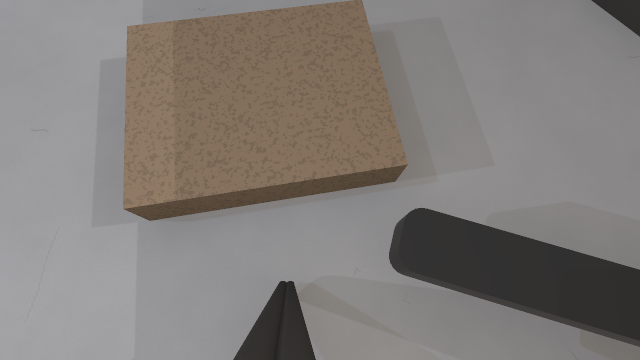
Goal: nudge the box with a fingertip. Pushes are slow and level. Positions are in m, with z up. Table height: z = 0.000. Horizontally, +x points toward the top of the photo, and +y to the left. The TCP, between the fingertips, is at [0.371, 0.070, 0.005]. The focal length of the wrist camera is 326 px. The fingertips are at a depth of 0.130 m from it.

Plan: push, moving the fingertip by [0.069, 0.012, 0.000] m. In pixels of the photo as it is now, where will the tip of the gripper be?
[266, 132]

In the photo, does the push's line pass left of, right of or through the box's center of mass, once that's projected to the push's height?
Through it

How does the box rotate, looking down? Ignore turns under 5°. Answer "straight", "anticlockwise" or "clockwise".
straight
